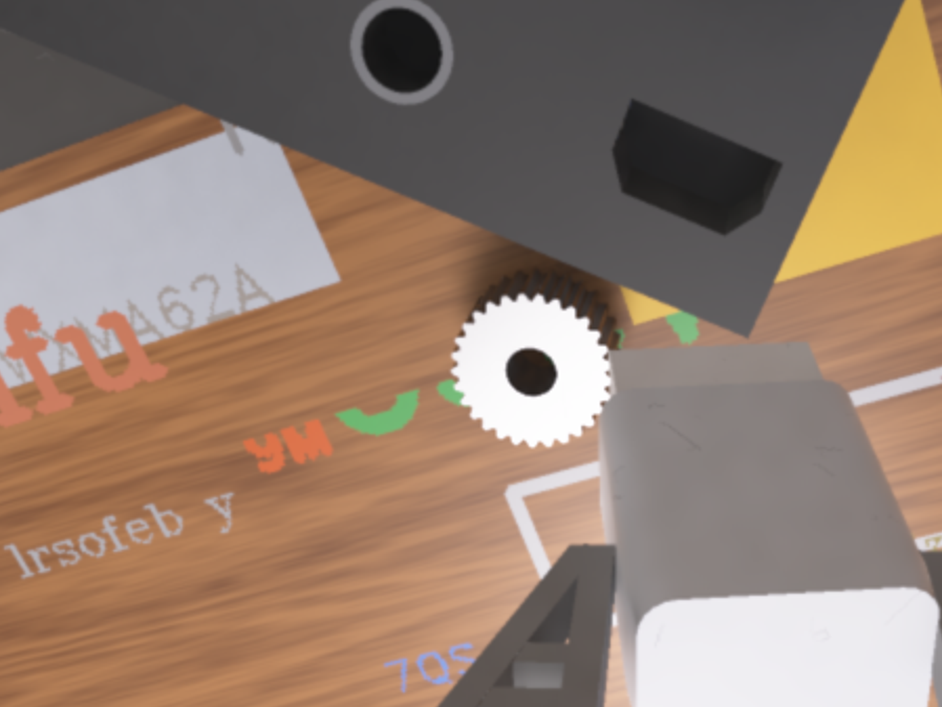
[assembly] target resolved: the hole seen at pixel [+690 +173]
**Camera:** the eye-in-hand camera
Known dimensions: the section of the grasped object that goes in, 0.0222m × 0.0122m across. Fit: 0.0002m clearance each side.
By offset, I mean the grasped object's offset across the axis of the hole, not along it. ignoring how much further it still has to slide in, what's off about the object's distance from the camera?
it's too far
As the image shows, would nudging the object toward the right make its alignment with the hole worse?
Yes
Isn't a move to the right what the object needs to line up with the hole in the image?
No
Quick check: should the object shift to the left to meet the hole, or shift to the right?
It should shift to the left.
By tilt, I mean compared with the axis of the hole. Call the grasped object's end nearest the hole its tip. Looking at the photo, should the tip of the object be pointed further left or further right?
It should be pointed further right.
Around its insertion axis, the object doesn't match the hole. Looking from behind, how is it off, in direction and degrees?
Counter-clockwise by 21°
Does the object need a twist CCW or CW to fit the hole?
It needs a 21° twist CW.
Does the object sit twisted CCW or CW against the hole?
It sits twisted 21° CCW.
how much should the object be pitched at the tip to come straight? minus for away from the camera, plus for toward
-2°
